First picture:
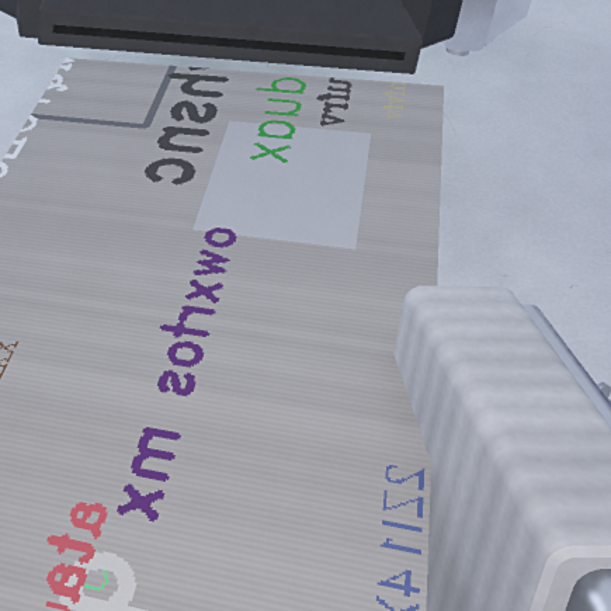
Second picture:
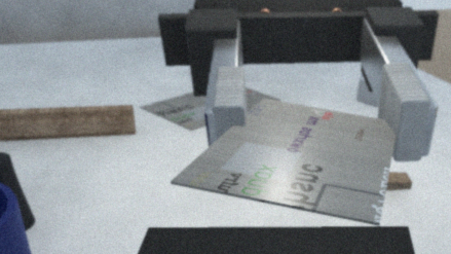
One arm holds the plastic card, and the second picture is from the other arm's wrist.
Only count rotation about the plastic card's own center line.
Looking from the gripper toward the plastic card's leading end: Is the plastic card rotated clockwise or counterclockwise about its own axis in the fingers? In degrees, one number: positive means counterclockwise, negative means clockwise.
+7
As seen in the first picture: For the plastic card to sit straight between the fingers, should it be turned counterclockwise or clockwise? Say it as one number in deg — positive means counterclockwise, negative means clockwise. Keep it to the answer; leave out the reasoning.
-7
